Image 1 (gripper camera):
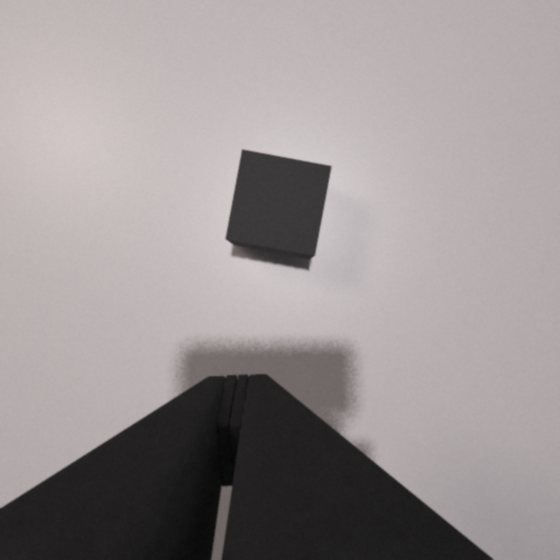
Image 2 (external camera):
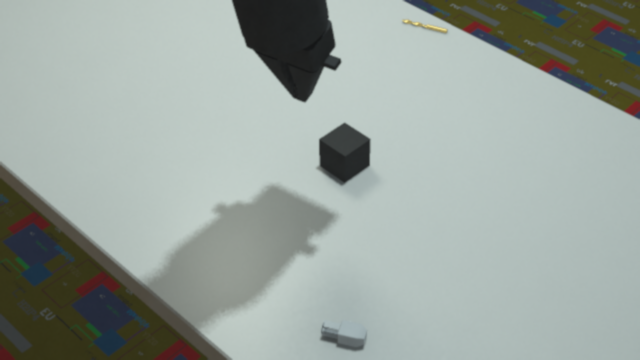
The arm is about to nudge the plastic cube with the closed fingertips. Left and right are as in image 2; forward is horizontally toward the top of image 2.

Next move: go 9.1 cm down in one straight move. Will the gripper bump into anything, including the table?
No.
